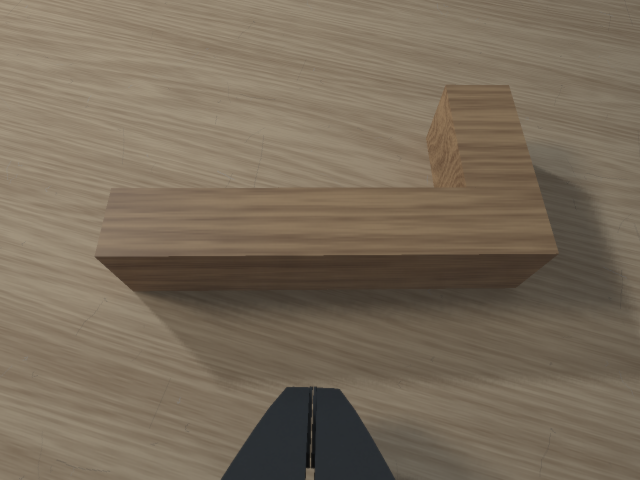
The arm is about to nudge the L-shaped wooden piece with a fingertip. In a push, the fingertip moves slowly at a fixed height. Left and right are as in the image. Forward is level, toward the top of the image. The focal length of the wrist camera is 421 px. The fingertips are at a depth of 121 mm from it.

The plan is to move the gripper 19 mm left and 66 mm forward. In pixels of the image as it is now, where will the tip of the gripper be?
(260, 196)

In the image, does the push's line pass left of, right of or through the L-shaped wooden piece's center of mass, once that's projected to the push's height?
Left of it

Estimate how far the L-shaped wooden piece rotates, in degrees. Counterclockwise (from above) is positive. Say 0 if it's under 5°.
-21
